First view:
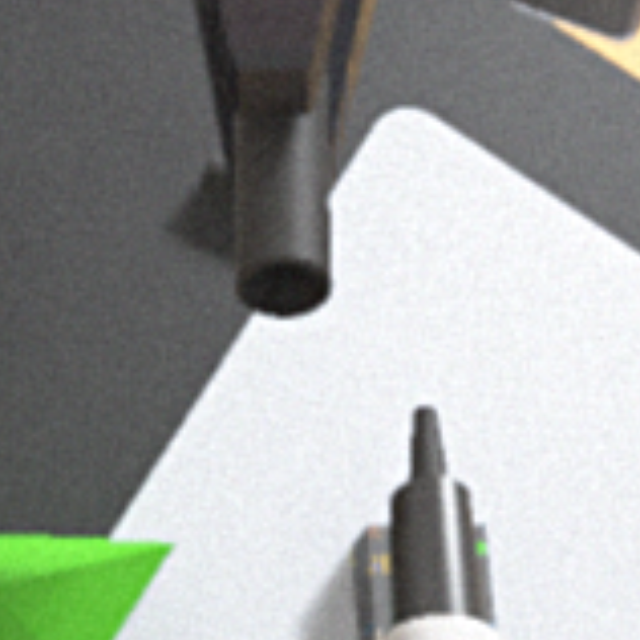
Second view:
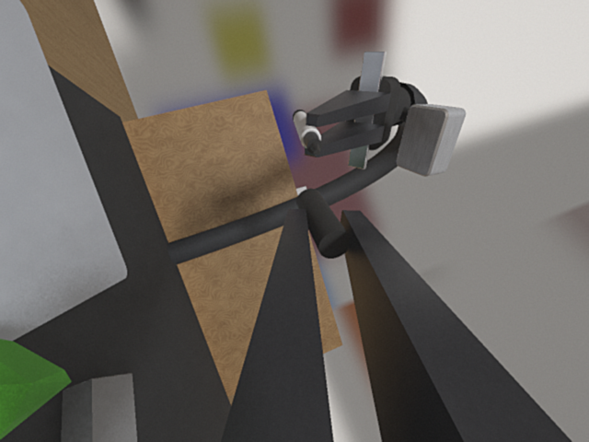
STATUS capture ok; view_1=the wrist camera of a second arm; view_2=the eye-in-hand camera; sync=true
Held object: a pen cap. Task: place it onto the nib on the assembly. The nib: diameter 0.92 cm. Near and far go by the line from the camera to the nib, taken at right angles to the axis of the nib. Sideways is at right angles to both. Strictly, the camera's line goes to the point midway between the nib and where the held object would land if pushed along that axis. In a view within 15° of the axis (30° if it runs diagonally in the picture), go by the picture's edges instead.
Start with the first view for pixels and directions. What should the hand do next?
Swing the pen cap's rear end 9 degrees away from the camera, pivoting on its leading end. Move the pen cap 15.1 mm right and 5.6 mm towards the camera. Then guide it straight on.
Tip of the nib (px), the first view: (424, 413)
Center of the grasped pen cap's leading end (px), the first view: (284, 291)
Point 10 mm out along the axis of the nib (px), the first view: (419, 338)
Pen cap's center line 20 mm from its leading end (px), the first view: (281, 149)
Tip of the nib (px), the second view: (317, 152)
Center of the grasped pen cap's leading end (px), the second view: (308, 200)
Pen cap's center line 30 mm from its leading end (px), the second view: (331, 239)
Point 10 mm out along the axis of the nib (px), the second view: (320, 158)
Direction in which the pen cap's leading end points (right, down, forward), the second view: [-0.22, -0.52, 0.82]
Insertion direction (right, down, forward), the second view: [-0.07, -0.52, 0.85]
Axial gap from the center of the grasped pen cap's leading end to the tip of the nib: 23.1 mm
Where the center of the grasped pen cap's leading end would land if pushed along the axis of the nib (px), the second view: (303, 180)
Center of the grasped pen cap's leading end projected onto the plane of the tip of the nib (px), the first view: (283, 452)
